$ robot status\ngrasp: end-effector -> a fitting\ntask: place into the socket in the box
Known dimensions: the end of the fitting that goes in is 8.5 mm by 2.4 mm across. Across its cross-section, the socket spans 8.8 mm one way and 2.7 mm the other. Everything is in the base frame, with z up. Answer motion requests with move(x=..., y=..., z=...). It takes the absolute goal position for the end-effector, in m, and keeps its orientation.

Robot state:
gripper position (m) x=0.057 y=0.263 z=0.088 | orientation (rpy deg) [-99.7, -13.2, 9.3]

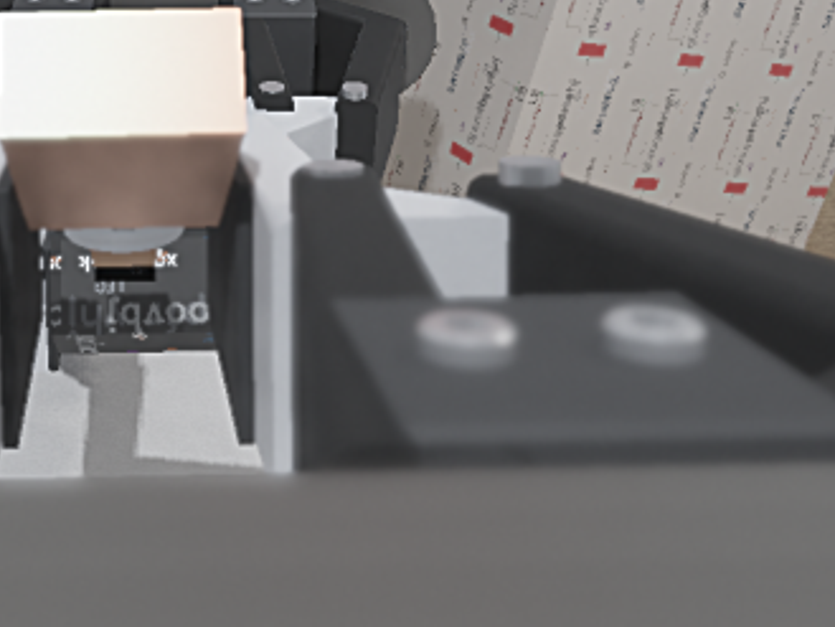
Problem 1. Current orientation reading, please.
[-99.7, -13.2, 9.3]
